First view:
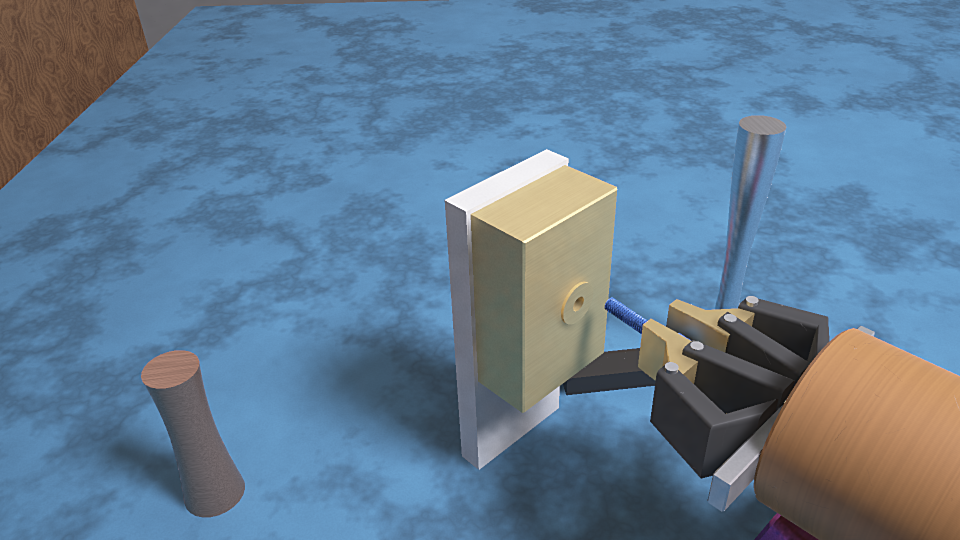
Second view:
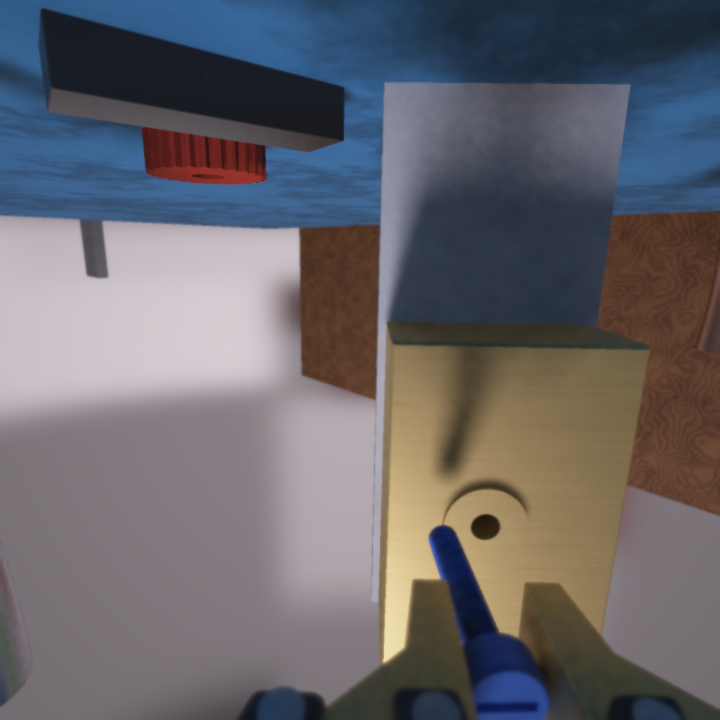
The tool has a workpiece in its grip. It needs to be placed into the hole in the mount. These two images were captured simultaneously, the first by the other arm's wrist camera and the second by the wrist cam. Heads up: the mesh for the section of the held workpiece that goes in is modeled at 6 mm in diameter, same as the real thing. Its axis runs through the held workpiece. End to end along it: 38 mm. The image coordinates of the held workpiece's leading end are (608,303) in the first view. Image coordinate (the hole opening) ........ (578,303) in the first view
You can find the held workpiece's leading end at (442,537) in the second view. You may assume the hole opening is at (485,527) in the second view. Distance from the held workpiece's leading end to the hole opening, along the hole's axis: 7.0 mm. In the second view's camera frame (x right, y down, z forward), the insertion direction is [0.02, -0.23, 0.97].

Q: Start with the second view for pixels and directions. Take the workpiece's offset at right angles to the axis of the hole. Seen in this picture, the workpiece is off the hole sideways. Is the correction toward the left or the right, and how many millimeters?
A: Toward the right, 9 mm
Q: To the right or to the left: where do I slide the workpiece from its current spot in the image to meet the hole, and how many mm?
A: To the right, 9 mm
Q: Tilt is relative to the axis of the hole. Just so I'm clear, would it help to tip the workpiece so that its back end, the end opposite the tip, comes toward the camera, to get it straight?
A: No
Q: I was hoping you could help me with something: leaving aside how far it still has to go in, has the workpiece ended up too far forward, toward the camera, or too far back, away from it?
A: forward
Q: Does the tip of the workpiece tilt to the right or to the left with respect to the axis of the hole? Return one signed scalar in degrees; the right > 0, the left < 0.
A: -4
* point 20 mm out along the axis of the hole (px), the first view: (618,326)
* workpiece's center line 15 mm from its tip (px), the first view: (637,322)
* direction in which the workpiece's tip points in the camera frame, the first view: [-0.65, -0.48, 0.59]
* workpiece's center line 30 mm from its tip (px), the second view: (487,656)
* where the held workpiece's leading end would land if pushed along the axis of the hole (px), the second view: (437,517)
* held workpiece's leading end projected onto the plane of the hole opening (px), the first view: (595,296)
